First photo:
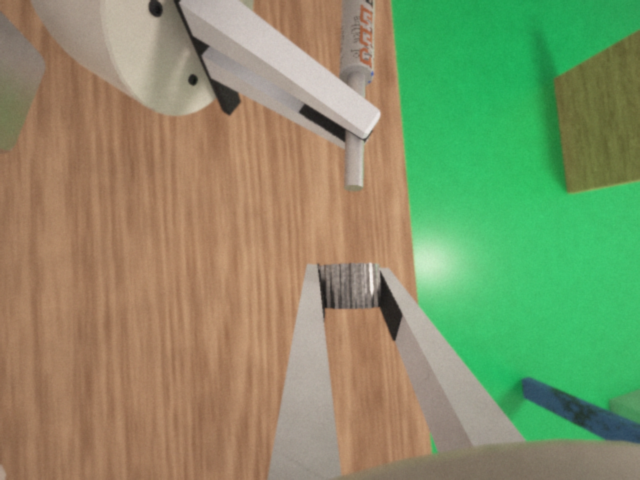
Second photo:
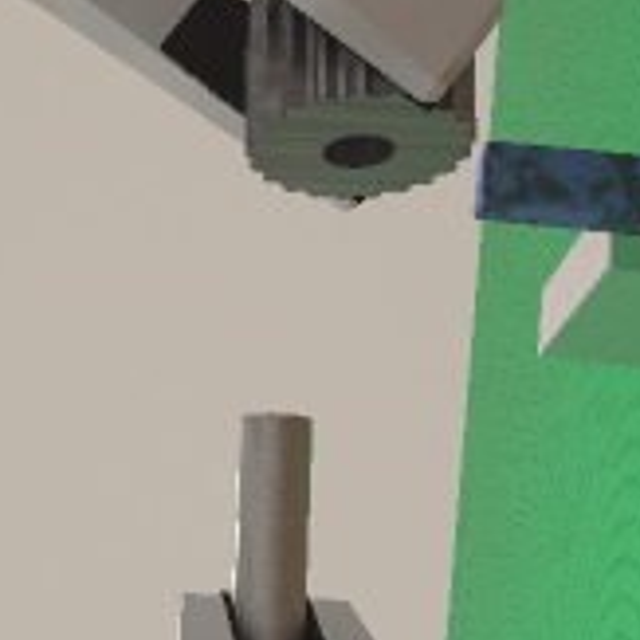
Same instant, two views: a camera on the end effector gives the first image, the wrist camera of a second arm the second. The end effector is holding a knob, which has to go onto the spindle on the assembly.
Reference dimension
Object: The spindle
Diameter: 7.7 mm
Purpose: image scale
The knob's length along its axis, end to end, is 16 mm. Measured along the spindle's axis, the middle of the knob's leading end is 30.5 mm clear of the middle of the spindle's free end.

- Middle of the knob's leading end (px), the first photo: [348, 265]
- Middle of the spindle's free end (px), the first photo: [353, 188]
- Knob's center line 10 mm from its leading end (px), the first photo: [349, 290]
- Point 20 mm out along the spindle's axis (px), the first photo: [352, 237]
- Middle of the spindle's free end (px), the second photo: [276, 419]
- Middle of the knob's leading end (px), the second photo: [358, 151]
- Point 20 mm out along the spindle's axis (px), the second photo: [283, 237]
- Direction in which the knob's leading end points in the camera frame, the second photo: [-0.02, 0.99, -0.13]
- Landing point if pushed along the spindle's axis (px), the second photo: [349, 424]
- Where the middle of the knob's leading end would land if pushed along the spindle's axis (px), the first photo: [350, 194]
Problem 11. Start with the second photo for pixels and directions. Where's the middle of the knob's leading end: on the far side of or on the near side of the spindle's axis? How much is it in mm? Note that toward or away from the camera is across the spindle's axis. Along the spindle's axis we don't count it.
2.4 mm to the far side
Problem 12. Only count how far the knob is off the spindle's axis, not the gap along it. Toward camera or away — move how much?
2.4 mm toward the camera.
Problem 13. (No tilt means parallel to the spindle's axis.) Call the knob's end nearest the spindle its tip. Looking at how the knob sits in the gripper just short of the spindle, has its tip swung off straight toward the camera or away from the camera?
Its tip has swung 3.2° toward the camera.
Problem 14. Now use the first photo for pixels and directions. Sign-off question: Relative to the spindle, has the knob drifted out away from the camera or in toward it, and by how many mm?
Out away from the camera, 8.1 mm
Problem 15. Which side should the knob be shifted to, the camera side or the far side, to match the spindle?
The camera side, 8.1 mm.
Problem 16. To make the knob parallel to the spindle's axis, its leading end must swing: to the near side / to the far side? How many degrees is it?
0.4 degrees to the near side
